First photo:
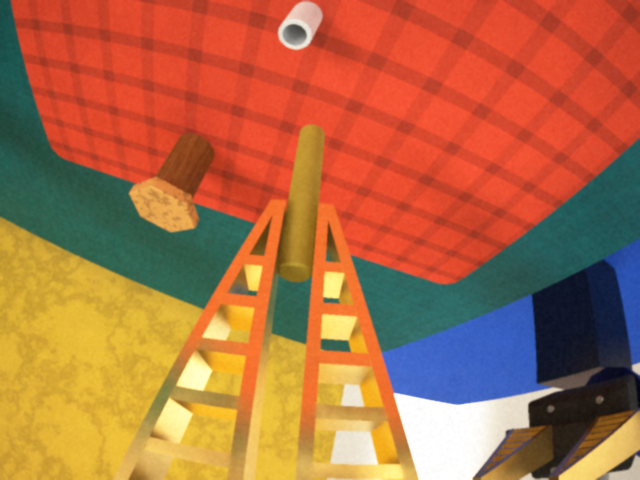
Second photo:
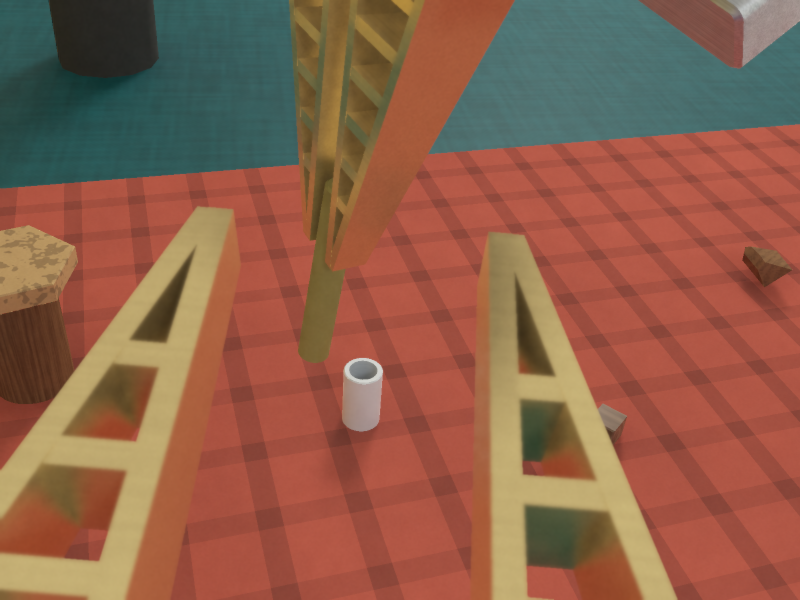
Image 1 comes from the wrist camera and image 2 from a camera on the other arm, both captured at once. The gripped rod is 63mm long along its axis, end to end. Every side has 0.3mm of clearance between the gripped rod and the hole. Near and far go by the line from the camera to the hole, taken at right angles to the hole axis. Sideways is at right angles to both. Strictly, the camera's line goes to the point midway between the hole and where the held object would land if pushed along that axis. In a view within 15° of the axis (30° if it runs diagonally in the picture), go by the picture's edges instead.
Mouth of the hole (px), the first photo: [294, 35]
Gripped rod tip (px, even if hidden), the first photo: [312, 133]
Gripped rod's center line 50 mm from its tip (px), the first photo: [299, 236]
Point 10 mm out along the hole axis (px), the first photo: [288, 45]
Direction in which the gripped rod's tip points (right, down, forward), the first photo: [0.06, -0.79, 0.61]
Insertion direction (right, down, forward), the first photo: [0.19, -0.82, 0.55]
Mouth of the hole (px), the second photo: [363, 370]
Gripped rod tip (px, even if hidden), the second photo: [313, 353]
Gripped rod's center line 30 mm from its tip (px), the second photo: [326, 279]
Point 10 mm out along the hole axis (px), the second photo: [364, 348]
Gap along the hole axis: 29 mm
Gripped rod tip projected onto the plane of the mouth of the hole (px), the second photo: [312, 420]
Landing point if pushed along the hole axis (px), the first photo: [325, 93]
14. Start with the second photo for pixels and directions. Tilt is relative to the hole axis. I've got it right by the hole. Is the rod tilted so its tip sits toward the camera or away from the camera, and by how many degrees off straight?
Tip away from the camera, 3.9°
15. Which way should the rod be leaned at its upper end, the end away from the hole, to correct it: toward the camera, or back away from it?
Back away from it
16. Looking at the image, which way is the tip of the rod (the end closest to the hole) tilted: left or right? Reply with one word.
left
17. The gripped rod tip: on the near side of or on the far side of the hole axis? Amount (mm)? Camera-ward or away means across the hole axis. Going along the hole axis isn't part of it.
Near side, 25 mm
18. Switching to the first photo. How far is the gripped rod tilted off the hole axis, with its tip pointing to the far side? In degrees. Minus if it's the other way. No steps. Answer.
6.2
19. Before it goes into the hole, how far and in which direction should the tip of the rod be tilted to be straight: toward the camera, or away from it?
6.2° toward the camera
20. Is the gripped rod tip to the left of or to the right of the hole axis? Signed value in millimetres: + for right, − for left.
22
